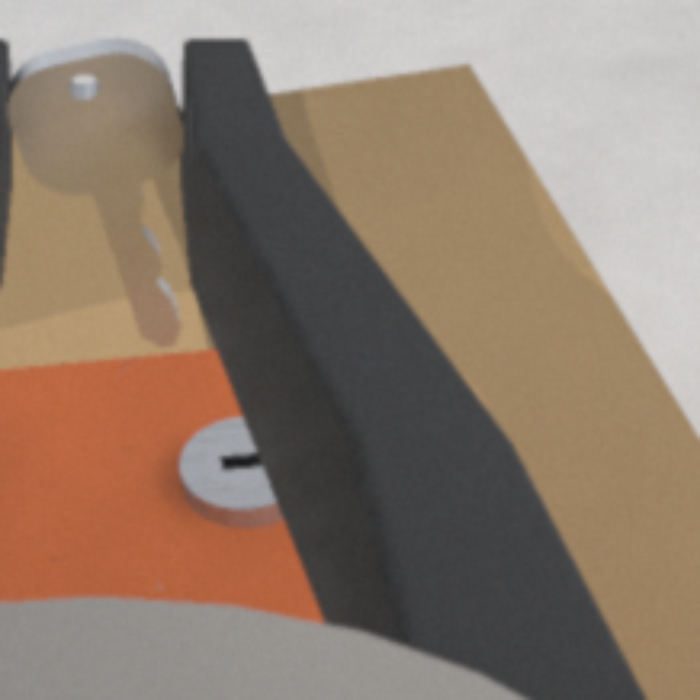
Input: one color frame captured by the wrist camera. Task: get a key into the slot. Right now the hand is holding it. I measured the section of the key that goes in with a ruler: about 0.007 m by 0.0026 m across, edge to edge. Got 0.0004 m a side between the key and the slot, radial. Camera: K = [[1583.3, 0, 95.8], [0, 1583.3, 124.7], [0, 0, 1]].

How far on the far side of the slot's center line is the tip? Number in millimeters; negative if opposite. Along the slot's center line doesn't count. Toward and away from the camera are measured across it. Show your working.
Tip at [167, 340], slot at [244, 461]
Gap along the axis ≈ 29.7 mm
Pushed straight in, it lands at [185, 485]
Its miss has a component of 18.0 px nearer to the camera
Scale that way ≈ 4.42 px/mm
Offset = 18.0 / 4.42 = 4.1 mm
Final answer: -4.1
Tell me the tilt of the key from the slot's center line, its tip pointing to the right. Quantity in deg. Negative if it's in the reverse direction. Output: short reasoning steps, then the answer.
Tip at [167, 340]
50 mm back along its center line: [82, 75]
If it were straight, that would be at [132, 49]
The difference has a component of 51.6 px to the left
At about 7.53 px/mm, that's 51.6 / 7.53 = 6.9 mm
Its upper end leans asin(6.9 / 50) = 8° that way, so its tip points to the right
Final answer: 8
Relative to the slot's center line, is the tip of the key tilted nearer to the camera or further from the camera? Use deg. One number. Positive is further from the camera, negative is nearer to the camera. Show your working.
If it were straight, the key would be seen about 51° from end-on
It's seen about 47° from end-on
Its upper end leans 51 - 47 = 4° nearer to the camera, so its tip points further from the camera
Final answer: 4
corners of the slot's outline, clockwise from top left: [220, 456], [267, 452], [269, 466], [221, 470]
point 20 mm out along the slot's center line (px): [235, 366]
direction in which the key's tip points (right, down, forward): [0.25, 0.78, 0.58]
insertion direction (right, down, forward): [0.12, 0.85, 0.52]
